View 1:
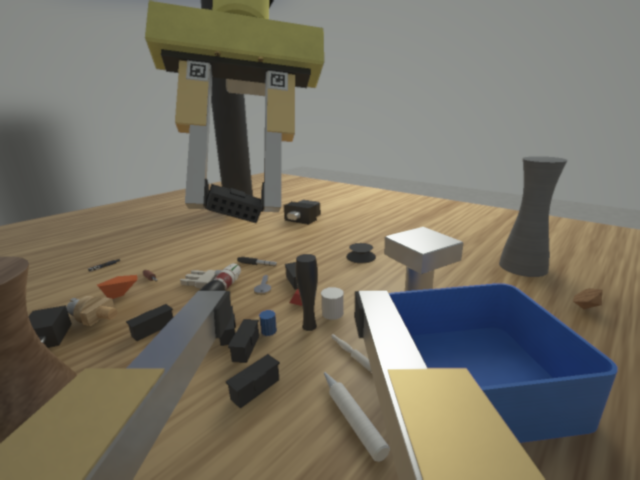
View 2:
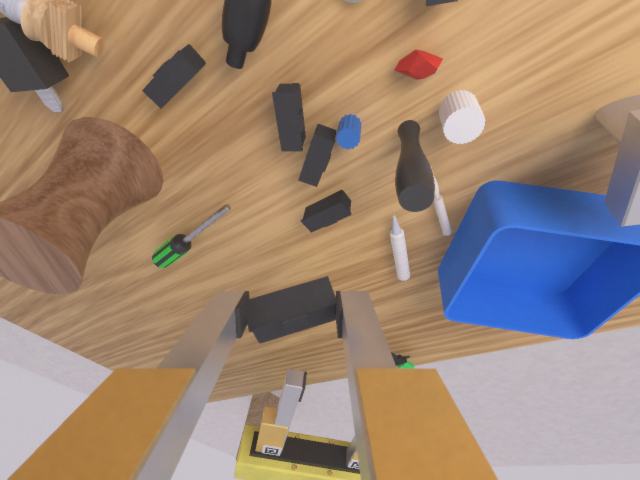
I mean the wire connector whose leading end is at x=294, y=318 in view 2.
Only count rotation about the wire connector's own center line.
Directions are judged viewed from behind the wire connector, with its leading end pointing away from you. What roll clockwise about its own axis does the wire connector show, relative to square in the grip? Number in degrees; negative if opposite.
-17
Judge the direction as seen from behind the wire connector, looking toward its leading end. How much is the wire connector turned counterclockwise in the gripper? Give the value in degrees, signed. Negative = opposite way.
17
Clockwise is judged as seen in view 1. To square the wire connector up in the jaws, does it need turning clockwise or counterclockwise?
Counterclockwise
